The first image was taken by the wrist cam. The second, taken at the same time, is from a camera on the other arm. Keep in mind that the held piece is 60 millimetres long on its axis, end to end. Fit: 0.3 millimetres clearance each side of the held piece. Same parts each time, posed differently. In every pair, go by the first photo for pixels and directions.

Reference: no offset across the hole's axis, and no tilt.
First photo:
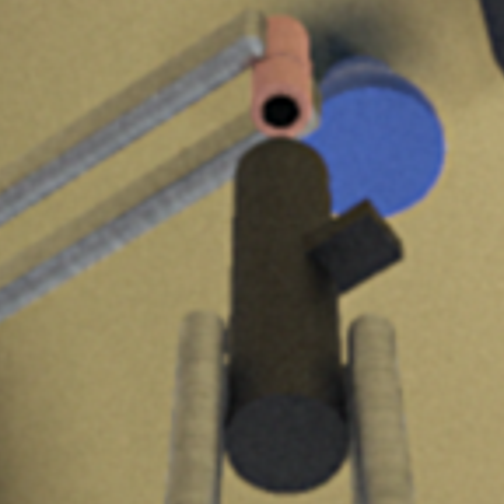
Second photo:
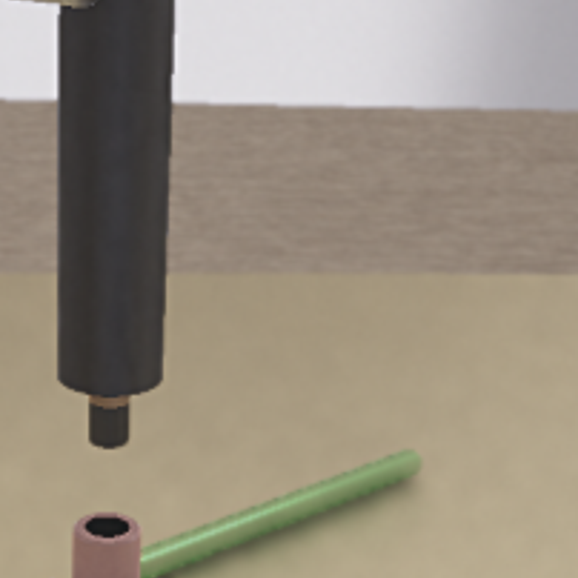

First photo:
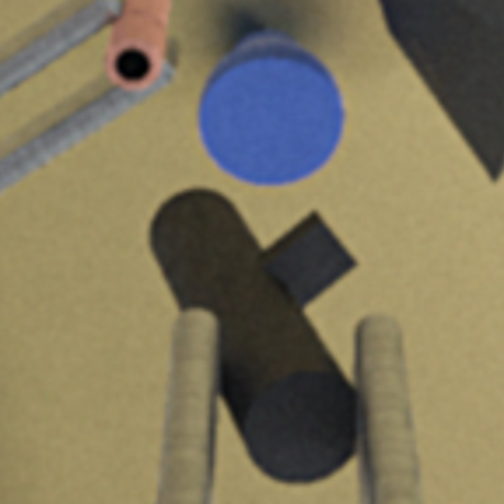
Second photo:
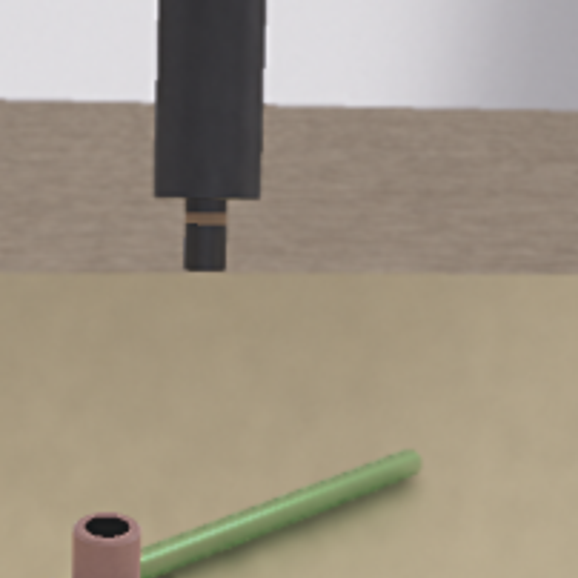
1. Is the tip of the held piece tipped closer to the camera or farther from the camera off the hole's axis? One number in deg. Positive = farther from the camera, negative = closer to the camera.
11.0

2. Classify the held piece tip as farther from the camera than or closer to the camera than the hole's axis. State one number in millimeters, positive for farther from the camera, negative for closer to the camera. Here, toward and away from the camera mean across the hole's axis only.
5

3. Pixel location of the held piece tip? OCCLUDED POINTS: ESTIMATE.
[183, 211]

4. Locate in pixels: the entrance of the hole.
[132, 65]

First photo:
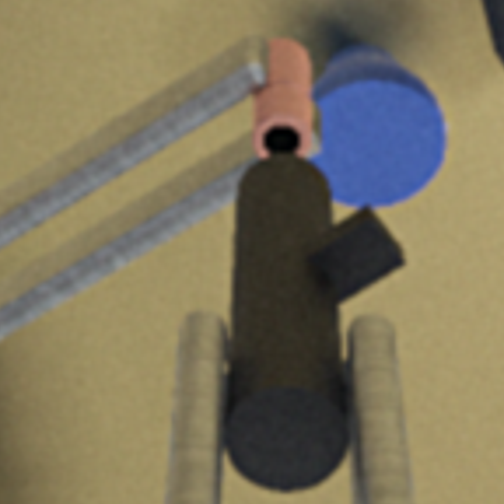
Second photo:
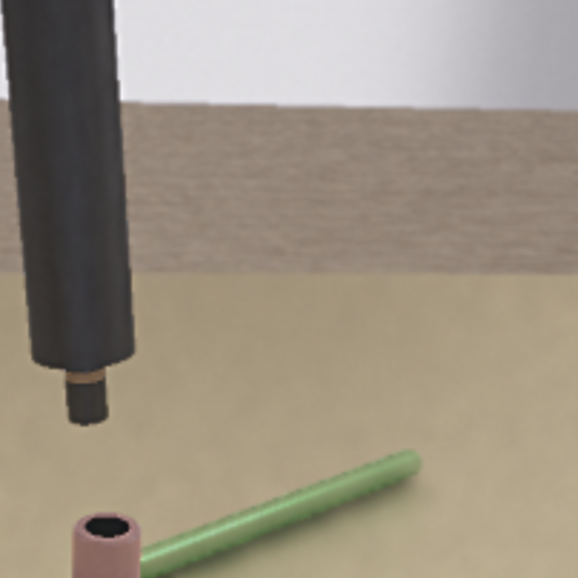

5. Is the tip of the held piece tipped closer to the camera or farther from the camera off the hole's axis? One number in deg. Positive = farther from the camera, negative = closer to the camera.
5.6

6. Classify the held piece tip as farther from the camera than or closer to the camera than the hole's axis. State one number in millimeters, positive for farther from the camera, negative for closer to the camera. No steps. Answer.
-3

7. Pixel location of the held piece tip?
[283, 170]

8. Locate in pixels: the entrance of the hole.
[281, 141]

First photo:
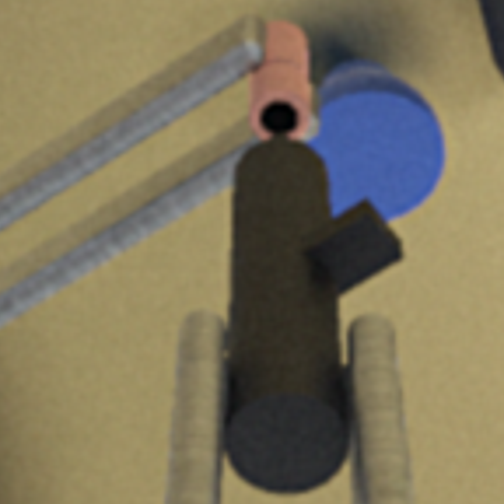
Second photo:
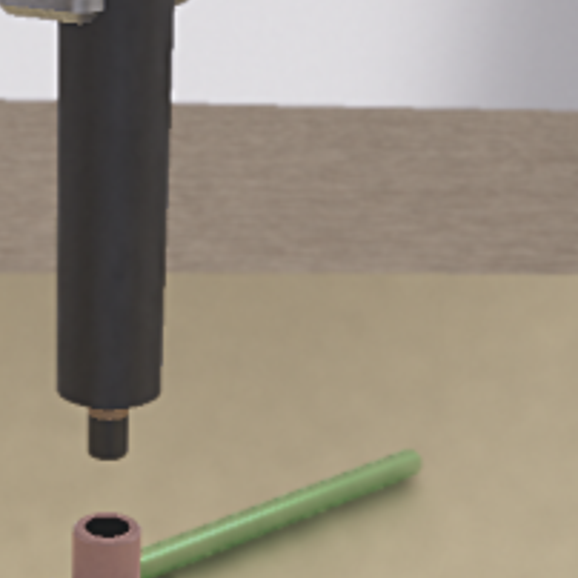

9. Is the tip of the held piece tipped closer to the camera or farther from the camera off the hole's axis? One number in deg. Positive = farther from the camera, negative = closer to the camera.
0.0

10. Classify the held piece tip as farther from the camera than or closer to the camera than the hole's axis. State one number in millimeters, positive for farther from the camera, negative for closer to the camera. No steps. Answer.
0

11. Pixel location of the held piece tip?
[280, 150]

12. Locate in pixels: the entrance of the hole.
[279, 118]
